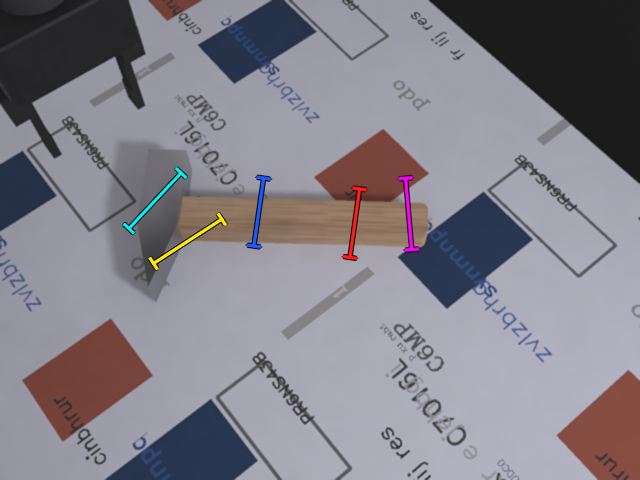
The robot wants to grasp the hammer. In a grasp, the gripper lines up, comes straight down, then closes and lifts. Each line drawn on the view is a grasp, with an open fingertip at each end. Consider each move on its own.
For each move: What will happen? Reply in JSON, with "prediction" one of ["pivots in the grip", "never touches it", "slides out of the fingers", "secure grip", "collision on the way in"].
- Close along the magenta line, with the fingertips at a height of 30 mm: {"prediction": "never touches it"}
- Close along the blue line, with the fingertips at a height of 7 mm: {"prediction": "pivots in the grip"}
